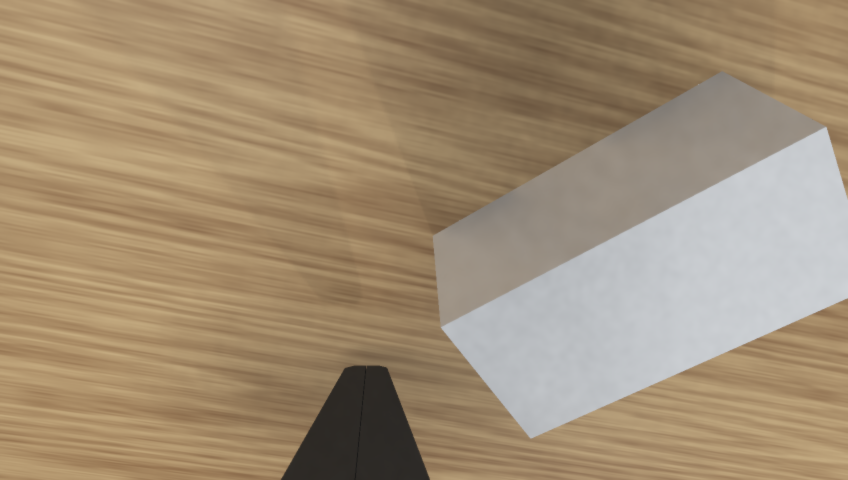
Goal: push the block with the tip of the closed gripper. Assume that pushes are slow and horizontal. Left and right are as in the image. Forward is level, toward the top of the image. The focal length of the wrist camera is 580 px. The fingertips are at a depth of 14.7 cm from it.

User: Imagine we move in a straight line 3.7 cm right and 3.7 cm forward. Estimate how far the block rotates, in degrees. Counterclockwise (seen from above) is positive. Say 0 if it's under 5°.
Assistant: -13

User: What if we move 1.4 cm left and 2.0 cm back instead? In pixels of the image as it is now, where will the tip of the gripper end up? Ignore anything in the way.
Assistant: (317, 425)

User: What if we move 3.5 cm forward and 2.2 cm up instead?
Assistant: (351, 313)
